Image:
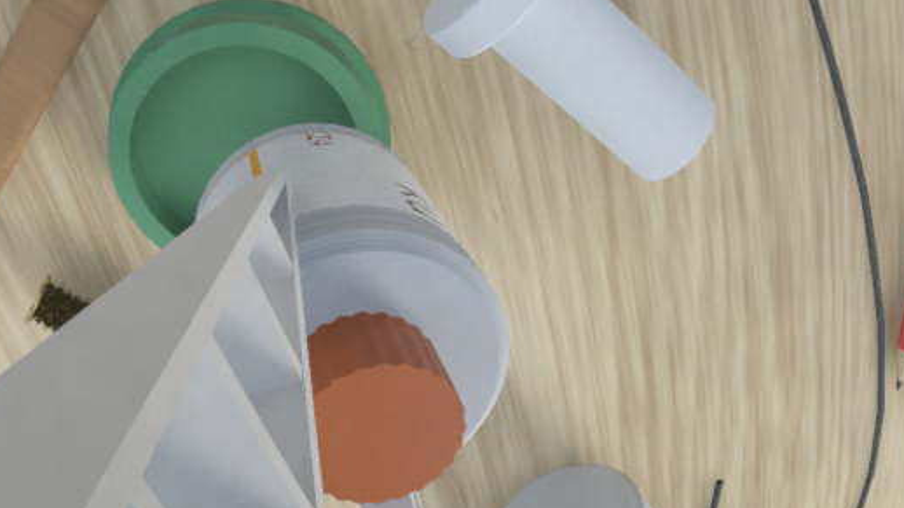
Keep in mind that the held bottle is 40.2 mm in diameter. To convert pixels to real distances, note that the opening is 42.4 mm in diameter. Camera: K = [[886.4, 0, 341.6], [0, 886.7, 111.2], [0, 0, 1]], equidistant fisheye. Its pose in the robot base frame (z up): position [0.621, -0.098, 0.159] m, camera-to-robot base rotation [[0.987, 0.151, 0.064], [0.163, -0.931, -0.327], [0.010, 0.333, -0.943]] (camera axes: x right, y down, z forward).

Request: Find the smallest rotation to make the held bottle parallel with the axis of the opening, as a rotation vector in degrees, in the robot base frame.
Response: [5, -8, 0]
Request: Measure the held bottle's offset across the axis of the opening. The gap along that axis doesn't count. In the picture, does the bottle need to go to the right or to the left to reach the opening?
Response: It needs to go to the left.
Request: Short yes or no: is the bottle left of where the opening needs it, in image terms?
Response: No
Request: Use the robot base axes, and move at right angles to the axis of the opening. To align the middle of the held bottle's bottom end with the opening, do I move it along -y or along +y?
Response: +y
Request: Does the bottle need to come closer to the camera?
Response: Yes.
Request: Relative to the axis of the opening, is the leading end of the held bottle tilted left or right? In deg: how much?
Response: 8.2 degrees left
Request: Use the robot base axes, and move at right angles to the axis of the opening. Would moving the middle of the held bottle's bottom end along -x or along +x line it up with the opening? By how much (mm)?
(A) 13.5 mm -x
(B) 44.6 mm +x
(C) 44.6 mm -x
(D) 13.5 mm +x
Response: A
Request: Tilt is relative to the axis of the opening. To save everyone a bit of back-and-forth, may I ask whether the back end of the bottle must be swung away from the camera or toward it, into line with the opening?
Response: Away
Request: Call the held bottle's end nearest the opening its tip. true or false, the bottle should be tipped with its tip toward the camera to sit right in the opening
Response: true
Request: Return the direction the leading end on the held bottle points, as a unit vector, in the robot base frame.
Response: [-0.14, -0.09, -0.99]
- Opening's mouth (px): [243, 158]
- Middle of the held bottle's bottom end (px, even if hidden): [309, 230]
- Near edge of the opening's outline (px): [257, 46]
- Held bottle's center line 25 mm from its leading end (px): [332, 296]
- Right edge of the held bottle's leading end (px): [409, 238]
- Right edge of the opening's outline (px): [358, 174]
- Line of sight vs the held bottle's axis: 24.4 degrees
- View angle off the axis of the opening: 23.2 degrees
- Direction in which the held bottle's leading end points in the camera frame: [-0.17, -0.27, 0.95]
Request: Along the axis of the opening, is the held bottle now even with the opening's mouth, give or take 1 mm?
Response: No
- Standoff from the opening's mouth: 10.6 mm
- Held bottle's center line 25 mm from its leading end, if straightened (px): [306, 307]
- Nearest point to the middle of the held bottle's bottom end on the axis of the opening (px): [237, 182]
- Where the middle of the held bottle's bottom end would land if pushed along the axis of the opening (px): [311, 204]
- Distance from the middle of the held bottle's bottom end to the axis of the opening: 15.3 mm
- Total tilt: 9.7 degrees
